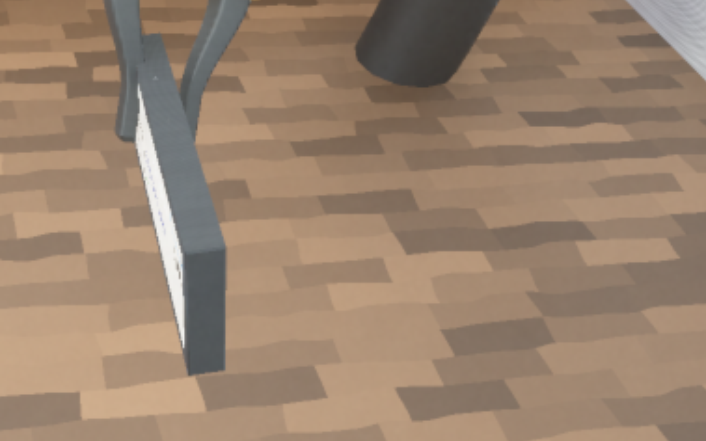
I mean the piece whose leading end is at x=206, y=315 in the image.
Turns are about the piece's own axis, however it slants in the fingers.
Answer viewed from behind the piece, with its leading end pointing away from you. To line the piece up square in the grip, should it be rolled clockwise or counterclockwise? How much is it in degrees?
Counterclockwise, 17 degrees
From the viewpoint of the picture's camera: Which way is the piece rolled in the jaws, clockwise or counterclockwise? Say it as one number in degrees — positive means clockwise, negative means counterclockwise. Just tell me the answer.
-17
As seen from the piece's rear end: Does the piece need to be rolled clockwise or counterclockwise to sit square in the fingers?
Counterclockwise
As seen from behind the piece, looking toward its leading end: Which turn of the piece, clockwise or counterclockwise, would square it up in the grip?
Counterclockwise
